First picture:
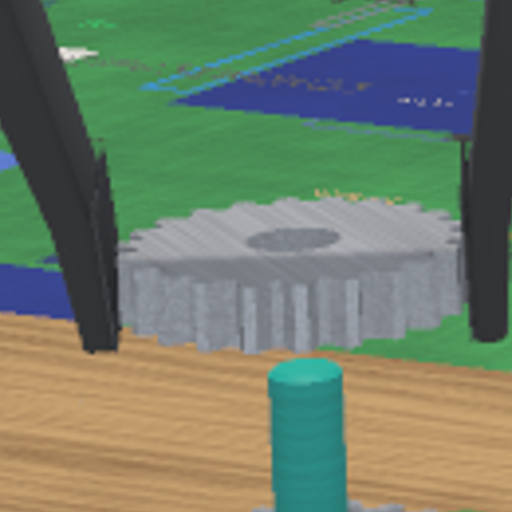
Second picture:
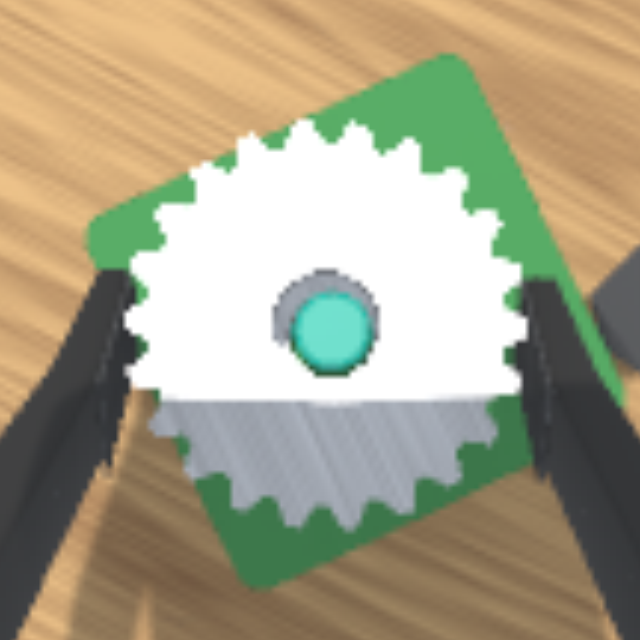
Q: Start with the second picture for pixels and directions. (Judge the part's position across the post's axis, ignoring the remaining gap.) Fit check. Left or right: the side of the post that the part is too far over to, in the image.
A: Left
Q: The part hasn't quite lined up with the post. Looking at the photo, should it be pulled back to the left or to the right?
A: It should be pulled back to the right.
